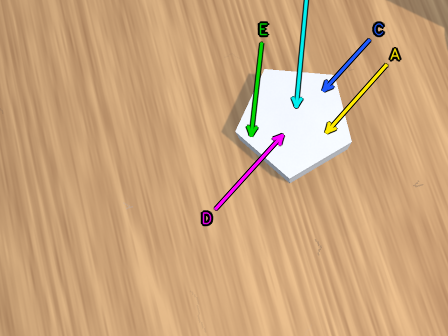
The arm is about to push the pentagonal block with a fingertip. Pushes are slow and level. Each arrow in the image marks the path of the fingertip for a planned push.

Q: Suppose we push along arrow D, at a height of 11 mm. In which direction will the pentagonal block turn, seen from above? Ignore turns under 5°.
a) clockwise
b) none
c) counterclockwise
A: b
